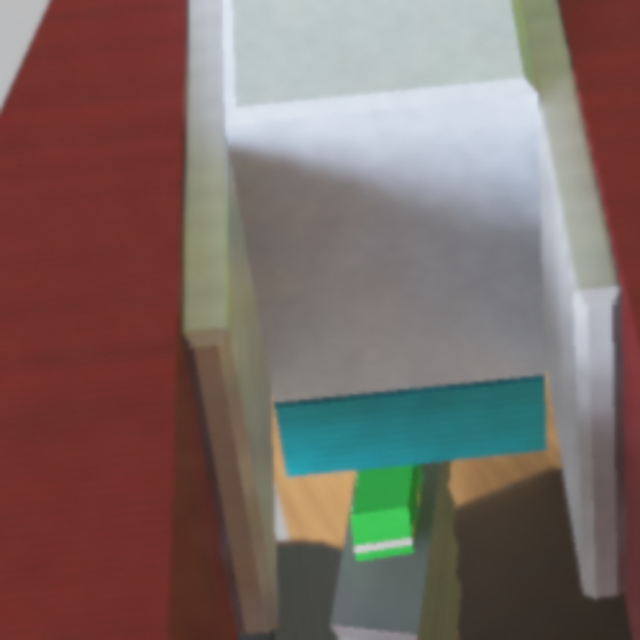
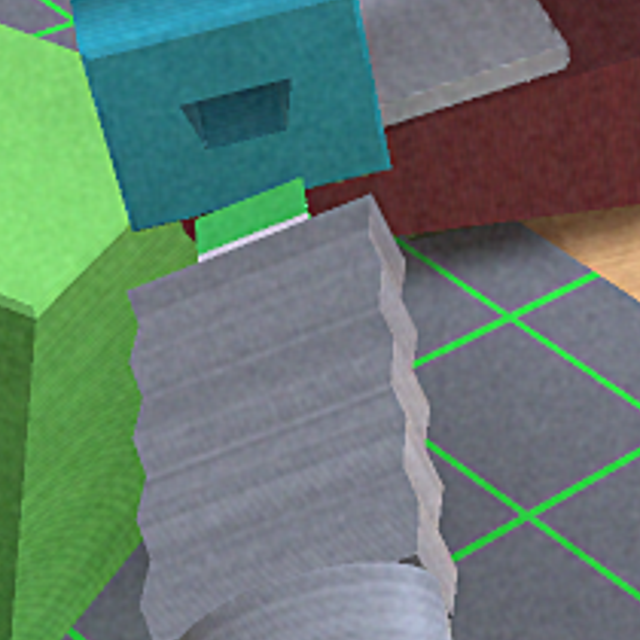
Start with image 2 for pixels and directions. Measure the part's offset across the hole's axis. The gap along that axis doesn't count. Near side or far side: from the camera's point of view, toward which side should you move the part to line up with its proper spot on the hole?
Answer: Far side
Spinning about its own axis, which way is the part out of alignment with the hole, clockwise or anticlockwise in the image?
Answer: It's out anticlockwise.
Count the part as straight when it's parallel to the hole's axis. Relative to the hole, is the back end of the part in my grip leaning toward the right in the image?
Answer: No
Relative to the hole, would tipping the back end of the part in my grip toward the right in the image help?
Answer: Yes
